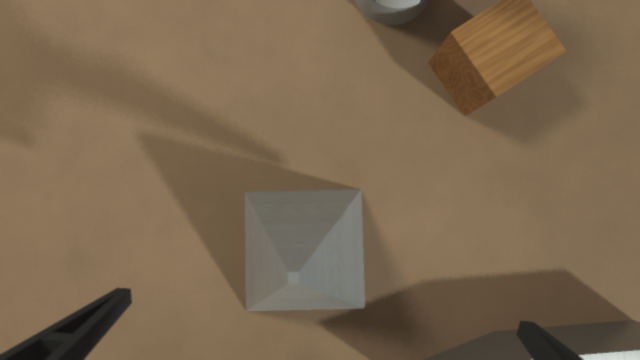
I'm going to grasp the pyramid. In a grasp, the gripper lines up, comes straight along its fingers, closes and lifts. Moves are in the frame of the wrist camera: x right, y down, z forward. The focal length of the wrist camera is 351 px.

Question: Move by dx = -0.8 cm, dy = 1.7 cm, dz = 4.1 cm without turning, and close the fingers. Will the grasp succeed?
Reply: No.

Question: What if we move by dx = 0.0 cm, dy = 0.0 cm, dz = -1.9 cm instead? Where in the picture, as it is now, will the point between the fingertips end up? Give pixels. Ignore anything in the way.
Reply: (324, 343)

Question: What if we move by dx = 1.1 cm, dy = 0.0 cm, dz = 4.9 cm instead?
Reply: (349, 268)

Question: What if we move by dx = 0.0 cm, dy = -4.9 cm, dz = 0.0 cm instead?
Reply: (323, 137)
